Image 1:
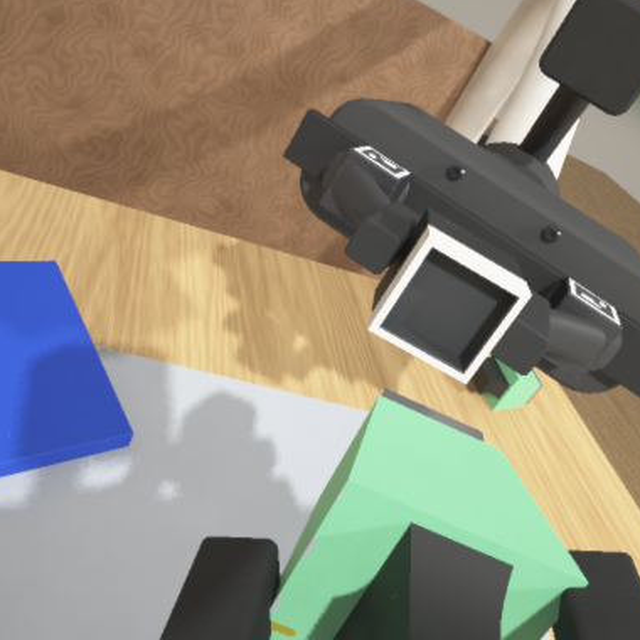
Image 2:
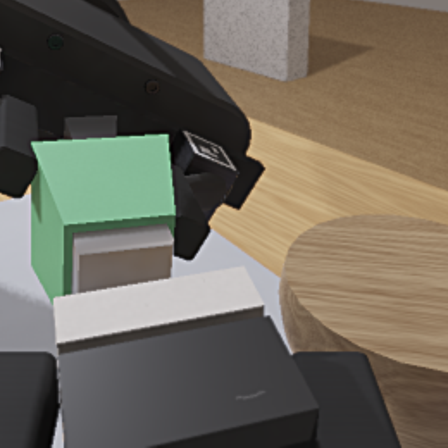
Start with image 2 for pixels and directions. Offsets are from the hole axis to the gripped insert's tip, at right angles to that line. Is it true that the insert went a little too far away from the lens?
Yes

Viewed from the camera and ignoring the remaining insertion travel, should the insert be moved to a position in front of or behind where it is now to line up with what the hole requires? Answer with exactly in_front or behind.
in_front

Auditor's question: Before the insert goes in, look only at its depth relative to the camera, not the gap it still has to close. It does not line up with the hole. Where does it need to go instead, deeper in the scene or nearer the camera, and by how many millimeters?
Nearer the camera, 14 mm

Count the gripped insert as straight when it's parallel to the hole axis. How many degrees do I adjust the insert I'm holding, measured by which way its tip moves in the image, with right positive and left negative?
-1.5°

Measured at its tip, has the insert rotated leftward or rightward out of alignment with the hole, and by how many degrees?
Rightward, 1.5°

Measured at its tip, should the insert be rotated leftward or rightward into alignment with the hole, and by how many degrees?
Leftward, 1.5°
